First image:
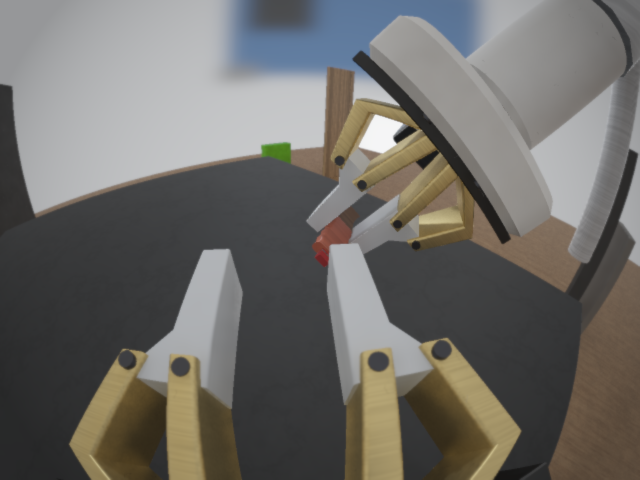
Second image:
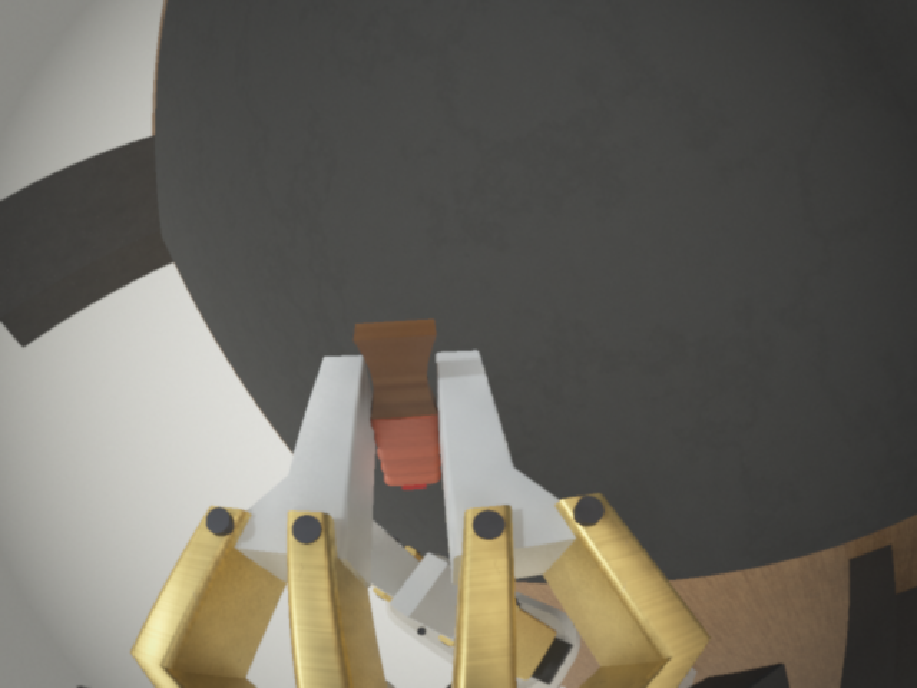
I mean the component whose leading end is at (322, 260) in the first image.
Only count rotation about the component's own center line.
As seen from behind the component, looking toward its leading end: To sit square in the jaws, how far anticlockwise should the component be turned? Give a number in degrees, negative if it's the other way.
-2.4
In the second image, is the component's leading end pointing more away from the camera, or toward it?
Away
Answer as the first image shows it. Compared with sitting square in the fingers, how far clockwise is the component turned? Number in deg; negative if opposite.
2.4
